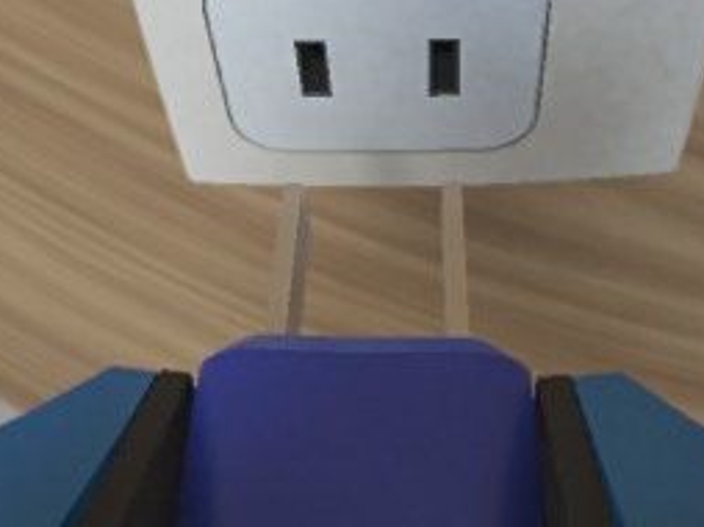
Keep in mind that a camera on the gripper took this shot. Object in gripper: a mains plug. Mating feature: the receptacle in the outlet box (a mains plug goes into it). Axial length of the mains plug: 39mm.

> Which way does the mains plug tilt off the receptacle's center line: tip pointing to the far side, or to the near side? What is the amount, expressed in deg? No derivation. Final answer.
0°
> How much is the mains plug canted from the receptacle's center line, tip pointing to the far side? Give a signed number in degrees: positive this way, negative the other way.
0
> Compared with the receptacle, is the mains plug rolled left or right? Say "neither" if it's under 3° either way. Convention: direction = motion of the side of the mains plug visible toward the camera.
neither
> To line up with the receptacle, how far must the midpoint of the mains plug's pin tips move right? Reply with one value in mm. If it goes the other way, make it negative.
-0.1
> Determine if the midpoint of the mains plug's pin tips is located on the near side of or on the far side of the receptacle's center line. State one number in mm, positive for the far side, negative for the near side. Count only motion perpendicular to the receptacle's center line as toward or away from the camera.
0.0
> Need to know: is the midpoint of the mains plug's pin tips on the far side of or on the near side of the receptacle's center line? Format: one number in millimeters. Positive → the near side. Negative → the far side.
0.0
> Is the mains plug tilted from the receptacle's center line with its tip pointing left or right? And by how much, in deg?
0°
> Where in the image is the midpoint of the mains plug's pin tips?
(374, 203)
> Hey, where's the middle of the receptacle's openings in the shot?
(378, 69)
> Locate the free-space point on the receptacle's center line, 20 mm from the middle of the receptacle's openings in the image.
(371, 241)
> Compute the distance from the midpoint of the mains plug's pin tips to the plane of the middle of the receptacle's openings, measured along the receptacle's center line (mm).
16.1
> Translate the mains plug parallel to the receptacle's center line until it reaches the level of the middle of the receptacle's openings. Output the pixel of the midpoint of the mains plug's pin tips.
(379, 69)
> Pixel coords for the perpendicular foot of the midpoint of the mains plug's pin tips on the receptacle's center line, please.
(373, 203)
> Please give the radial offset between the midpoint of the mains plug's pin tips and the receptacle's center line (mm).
0.1
